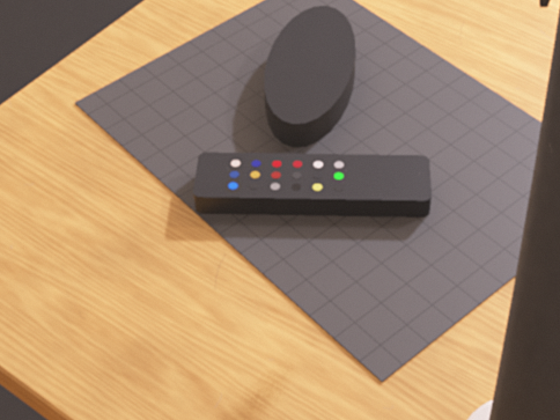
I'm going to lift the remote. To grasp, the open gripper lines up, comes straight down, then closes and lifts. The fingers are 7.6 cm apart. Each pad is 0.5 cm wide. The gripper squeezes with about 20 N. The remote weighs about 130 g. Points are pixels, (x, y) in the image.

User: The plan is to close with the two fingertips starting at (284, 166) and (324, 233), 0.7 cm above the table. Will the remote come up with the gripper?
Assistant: No.
